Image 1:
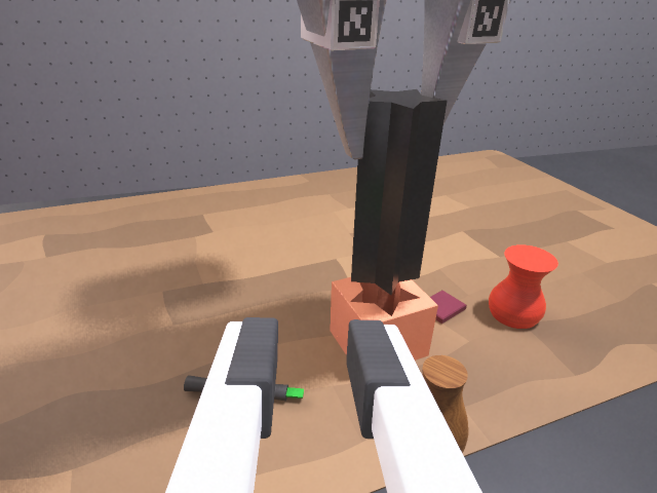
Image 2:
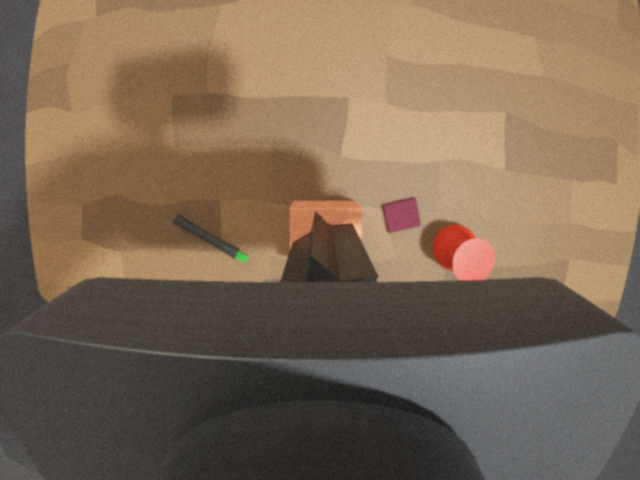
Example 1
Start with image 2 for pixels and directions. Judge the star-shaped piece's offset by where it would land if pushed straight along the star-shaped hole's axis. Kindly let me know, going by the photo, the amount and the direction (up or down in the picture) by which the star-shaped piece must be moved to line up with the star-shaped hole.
Down, 1.9 mm
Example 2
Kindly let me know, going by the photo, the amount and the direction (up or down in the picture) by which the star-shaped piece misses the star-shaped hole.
Up, 1.9 mm
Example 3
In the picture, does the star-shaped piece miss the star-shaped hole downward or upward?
It misses upward in the picture.
